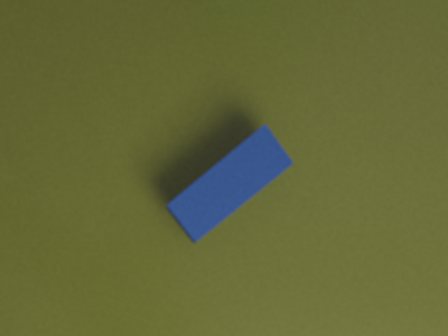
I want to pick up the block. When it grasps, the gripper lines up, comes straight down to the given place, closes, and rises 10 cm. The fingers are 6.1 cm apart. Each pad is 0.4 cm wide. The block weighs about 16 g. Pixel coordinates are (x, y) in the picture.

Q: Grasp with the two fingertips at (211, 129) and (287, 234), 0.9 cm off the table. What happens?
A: It's held firmly, and lifts cleanly.
